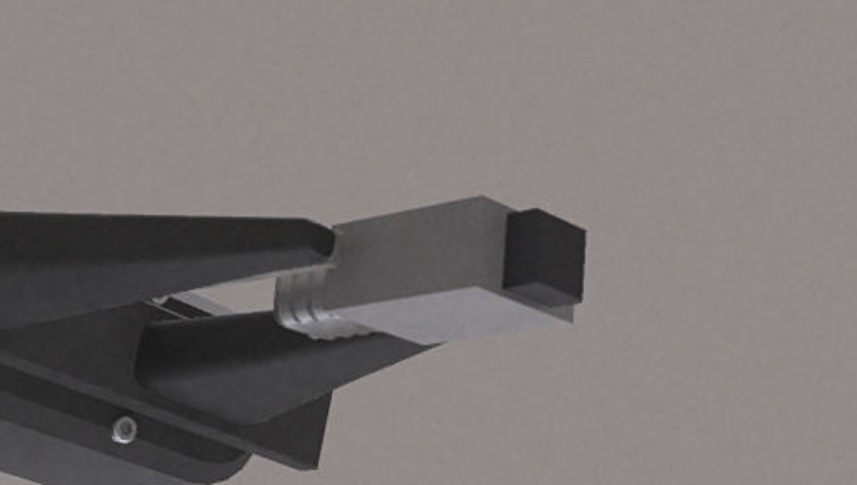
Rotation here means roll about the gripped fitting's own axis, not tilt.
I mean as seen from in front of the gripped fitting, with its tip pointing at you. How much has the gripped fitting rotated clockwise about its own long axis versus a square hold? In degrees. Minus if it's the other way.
-6.0
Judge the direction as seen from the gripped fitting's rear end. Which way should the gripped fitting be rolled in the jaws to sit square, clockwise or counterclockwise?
Counterclockwise
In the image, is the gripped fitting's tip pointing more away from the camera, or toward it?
Toward
